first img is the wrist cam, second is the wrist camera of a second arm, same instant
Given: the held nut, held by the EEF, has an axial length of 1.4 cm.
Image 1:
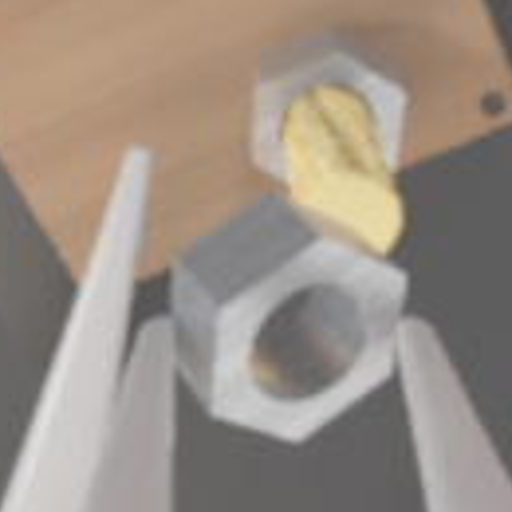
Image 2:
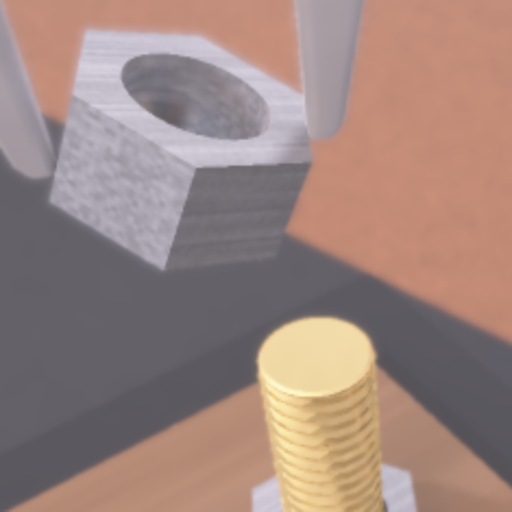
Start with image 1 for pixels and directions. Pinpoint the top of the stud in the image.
[350, 222]

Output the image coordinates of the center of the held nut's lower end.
[259, 289]

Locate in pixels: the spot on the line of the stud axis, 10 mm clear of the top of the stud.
[358, 256]

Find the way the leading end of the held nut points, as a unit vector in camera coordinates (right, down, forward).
[-0.41, -0.40, 0.82]

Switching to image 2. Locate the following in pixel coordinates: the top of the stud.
[315, 353]

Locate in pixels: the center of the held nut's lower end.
[167, 196]

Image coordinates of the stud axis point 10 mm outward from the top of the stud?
[308, 295]

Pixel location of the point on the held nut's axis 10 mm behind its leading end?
[189, 123]

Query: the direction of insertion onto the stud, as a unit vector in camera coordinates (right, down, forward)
[0.05, 0.71, 0.71]

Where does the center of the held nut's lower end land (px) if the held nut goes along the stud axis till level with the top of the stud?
[202, 352]

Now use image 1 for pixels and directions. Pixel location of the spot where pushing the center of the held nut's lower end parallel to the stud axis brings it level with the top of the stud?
[251, 201]

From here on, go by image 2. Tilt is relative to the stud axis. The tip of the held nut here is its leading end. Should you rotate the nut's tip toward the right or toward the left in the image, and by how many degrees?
Toward the right, 24°

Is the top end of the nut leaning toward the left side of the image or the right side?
Right side

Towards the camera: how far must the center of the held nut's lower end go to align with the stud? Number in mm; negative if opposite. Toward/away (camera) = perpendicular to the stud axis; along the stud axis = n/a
3.9

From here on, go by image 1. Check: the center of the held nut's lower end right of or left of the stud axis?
left

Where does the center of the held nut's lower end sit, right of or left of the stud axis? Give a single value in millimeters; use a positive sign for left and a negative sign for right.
14.0
